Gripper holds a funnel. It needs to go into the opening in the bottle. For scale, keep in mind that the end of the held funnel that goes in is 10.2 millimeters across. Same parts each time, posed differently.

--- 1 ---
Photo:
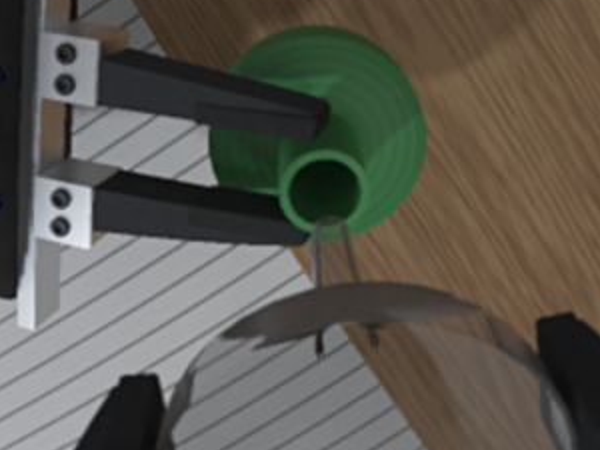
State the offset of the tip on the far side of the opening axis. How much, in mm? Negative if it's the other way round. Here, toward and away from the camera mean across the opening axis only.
0.0

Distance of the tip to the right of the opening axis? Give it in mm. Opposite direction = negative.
0.0

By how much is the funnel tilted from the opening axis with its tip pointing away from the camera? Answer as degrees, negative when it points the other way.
0

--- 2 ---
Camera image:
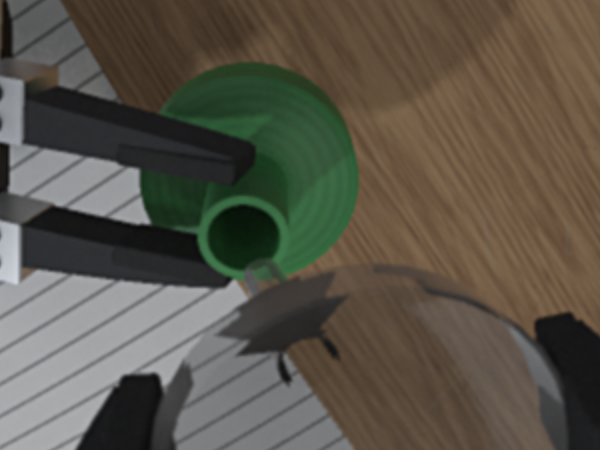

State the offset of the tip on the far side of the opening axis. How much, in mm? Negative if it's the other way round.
-1.0

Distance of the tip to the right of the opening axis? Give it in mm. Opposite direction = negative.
4.8

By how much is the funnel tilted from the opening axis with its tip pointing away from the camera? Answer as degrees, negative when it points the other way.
8

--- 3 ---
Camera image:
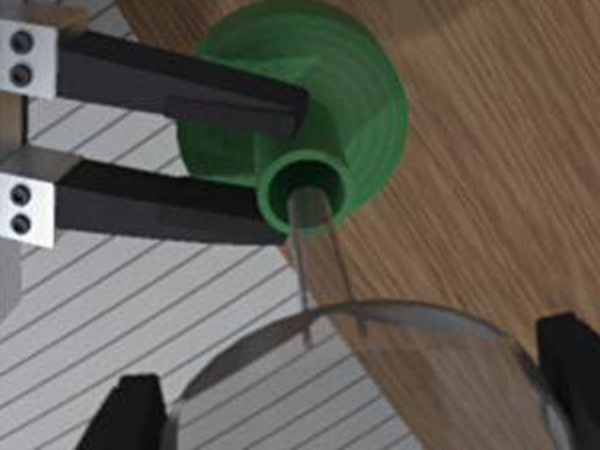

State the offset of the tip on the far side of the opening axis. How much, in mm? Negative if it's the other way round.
-2.8

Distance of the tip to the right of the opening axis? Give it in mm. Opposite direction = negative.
-0.1

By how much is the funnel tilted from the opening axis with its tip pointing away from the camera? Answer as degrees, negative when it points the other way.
0

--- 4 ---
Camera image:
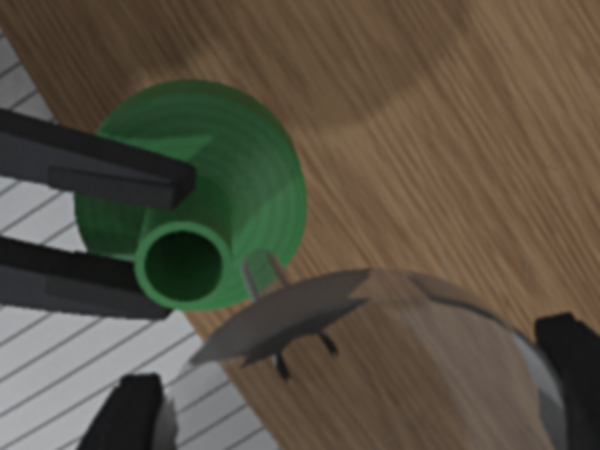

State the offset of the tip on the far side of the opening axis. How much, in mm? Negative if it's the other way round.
-3.0

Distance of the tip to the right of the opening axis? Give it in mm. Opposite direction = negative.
15.9

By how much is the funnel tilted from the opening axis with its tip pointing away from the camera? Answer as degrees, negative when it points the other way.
4

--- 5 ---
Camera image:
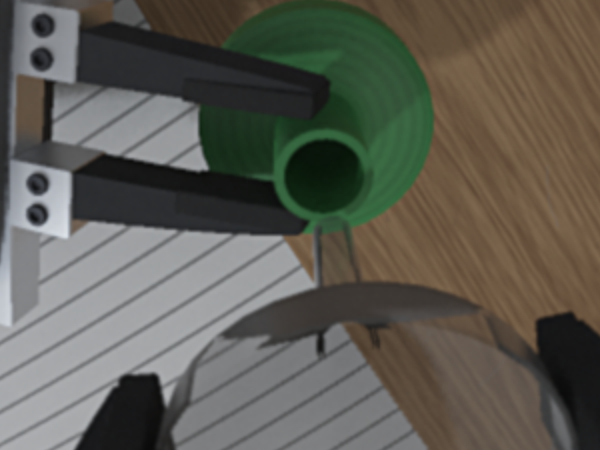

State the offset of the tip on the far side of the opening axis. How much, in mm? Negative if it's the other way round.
10.4

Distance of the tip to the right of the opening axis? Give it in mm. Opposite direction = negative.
0.1

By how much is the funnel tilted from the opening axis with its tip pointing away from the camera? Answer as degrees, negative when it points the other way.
0

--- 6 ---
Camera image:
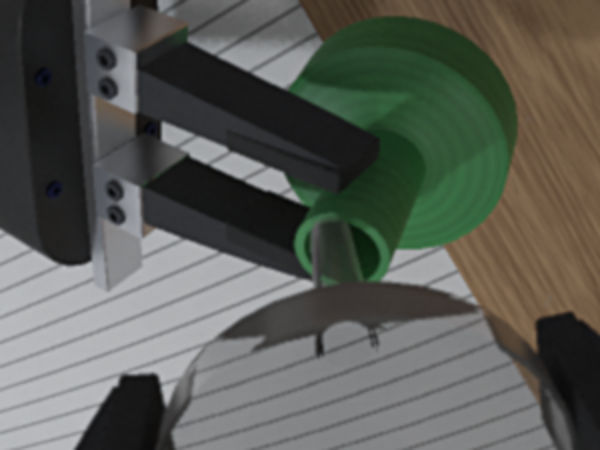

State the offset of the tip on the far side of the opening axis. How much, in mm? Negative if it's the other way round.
-6.3

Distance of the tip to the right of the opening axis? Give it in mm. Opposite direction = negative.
-3.9

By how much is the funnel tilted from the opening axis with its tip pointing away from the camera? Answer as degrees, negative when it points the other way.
22

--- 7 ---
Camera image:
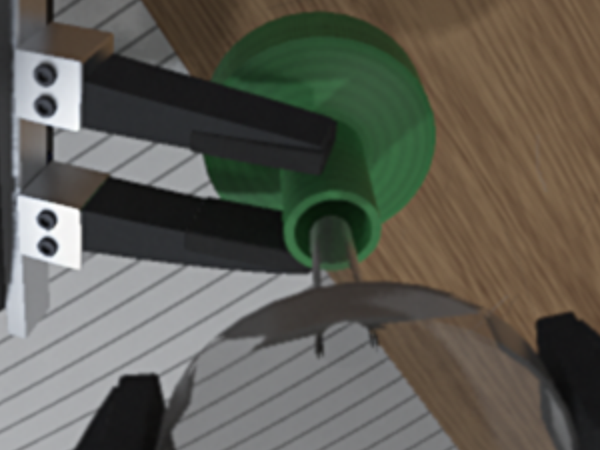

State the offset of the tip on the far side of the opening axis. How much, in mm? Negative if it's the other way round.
-4.8

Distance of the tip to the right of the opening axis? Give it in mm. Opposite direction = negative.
-0.6

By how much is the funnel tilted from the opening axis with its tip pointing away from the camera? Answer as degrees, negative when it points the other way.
11
